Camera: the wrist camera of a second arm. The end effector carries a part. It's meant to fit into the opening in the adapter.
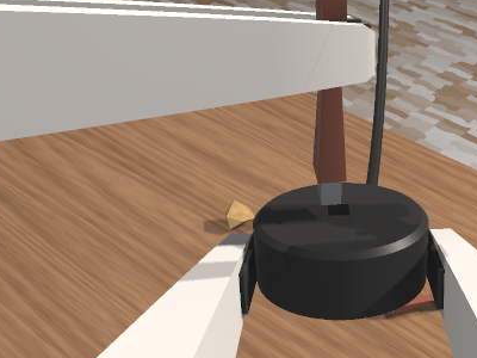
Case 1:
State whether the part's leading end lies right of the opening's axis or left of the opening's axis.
left
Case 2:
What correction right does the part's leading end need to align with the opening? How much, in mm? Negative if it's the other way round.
2
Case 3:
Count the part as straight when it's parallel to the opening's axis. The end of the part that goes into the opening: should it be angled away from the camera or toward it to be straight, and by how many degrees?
Toward the camera, 11°
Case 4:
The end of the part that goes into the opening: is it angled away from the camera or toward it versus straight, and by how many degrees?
Away from the camera, 11°
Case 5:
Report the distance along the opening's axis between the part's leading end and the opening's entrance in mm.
4 mm
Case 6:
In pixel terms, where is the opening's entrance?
[337, 209]
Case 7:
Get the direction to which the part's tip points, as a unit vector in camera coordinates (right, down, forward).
[-0.03, 0.80, 0.60]
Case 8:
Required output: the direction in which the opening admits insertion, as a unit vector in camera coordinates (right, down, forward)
[0.01, 0.90, 0.44]
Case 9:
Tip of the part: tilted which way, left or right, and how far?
2° to the left
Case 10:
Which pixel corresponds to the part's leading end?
[329, 197]
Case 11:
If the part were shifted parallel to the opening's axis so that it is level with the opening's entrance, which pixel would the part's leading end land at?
[329, 214]
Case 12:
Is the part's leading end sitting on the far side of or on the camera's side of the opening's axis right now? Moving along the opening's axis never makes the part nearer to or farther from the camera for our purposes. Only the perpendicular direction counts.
camera's side
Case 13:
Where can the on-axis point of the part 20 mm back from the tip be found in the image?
[329, 119]
